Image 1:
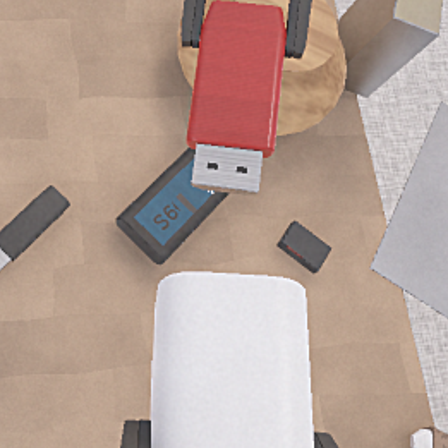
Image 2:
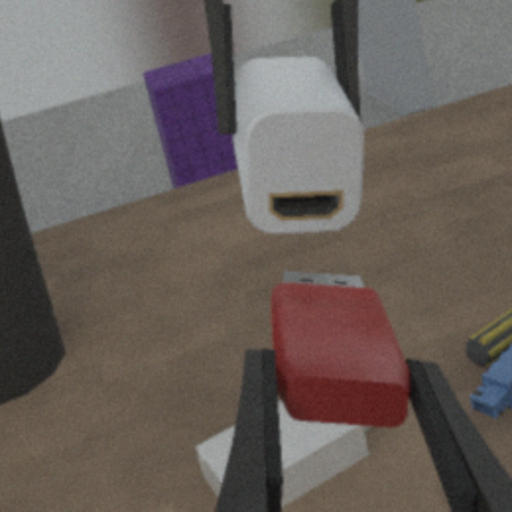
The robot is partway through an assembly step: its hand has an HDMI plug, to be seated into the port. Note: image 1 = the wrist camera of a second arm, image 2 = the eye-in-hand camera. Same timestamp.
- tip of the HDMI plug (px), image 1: (224, 190)
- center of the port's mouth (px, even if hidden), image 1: (218, 309)
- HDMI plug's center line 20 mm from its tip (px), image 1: (235, 101)
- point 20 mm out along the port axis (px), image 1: (219, 213)
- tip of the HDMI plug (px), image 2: (320, 285)
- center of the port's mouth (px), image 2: (306, 205)
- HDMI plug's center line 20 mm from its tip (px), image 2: (331, 330)
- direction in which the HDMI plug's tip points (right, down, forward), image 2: [0.03, -0.07, 1.00]
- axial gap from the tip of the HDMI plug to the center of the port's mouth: 26.3 mm
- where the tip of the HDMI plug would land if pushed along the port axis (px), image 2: (299, 215)
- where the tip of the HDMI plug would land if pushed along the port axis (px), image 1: (224, 313)

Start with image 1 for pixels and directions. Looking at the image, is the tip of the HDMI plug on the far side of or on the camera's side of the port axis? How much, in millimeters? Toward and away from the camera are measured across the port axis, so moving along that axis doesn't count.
2.3 mm to the far side

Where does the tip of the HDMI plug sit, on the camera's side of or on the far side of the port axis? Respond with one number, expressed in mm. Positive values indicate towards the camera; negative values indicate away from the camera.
-2.3

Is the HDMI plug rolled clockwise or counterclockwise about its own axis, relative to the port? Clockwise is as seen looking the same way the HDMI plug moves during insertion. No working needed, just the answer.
clockwise

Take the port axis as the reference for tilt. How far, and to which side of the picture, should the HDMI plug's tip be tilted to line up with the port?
7° to the right

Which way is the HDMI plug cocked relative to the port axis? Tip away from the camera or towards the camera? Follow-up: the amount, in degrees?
12 degrees away

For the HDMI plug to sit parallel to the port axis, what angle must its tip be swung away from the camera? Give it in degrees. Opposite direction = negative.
-12
